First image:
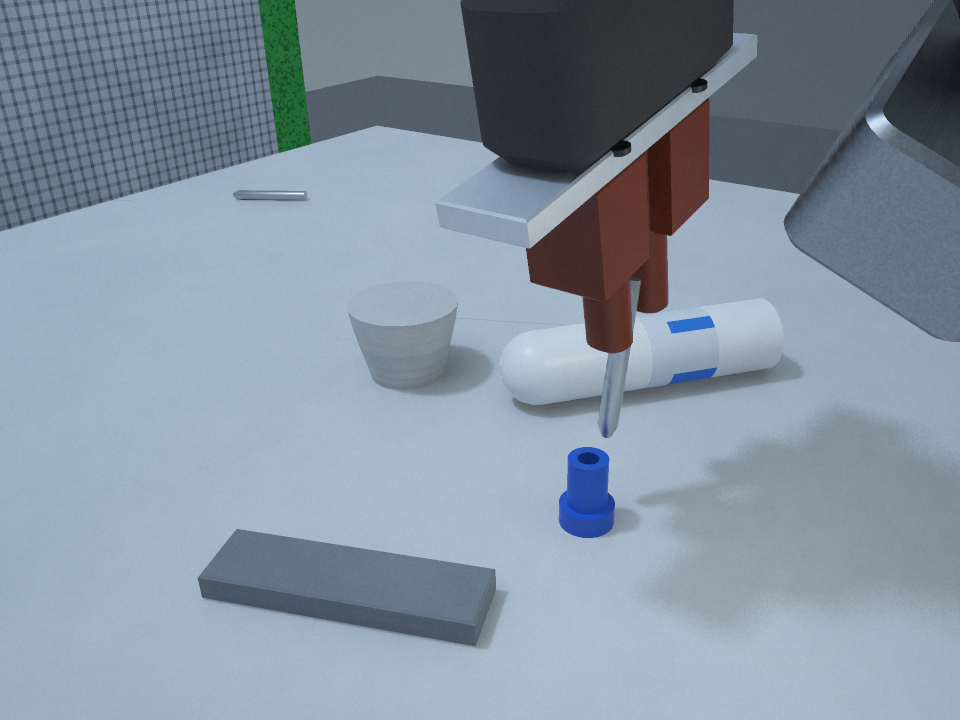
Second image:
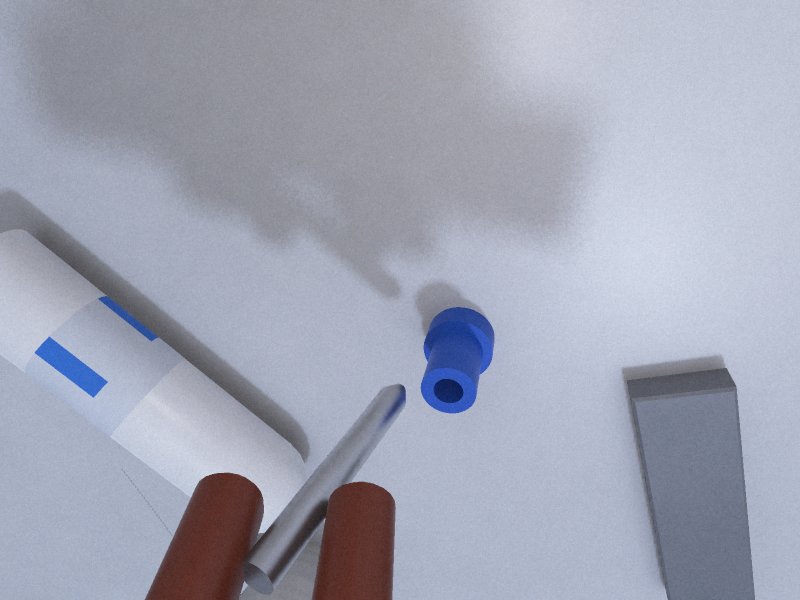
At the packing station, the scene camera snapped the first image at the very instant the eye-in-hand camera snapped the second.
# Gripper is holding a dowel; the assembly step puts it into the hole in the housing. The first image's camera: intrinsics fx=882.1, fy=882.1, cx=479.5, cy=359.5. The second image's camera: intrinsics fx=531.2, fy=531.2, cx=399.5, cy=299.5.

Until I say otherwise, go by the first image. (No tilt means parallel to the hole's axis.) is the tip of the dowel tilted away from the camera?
no
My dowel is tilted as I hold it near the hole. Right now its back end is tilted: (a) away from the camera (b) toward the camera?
a
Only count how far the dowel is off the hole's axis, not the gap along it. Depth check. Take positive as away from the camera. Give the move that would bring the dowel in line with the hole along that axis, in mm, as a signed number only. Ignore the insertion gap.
-8
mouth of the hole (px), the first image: [588, 458]
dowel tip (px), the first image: [606, 436]
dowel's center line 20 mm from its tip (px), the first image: [617, 363]
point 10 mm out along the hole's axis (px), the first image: [589, 425]
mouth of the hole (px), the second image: [448, 391]
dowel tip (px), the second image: [399, 389]
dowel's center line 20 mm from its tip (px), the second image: [346, 459]
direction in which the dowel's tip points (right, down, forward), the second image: [0.42, -0.42, 0.80]
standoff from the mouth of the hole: 2 mm
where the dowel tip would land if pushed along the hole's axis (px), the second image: [402, 382]
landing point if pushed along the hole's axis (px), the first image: [605, 442]
